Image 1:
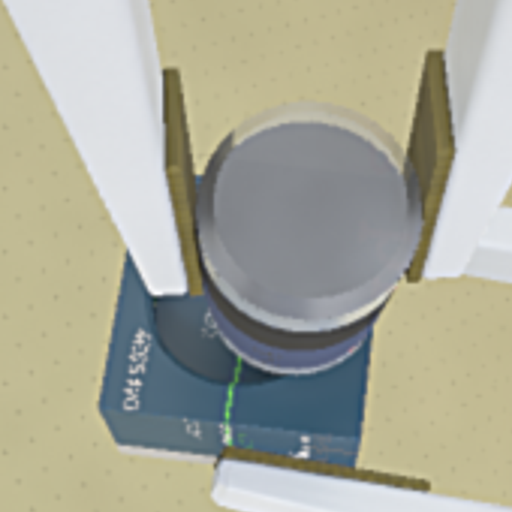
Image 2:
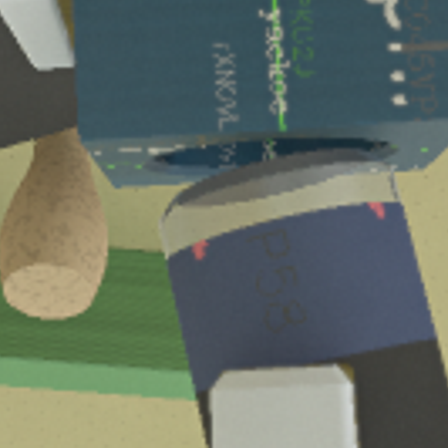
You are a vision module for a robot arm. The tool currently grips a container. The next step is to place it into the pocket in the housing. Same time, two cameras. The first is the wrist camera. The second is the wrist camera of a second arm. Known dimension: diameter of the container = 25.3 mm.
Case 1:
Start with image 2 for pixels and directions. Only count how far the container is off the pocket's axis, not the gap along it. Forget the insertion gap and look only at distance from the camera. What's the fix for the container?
Move it away from the camera.
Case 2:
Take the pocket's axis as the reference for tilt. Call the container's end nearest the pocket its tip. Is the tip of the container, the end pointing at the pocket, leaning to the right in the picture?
No
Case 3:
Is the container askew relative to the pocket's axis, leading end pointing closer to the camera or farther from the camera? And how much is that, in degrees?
3 deg farther
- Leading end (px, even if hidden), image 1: (292, 290)
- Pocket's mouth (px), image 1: (240, 295)
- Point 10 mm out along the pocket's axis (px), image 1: (238, 267)
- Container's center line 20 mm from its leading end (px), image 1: (300, 253)
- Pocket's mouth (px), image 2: (270, 158)
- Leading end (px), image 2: (270, 179)
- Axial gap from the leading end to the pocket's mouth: 3 mm
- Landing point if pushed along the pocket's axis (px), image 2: (268, 148)
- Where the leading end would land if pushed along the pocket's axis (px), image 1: (292, 298)
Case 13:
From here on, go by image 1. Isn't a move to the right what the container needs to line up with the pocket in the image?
No
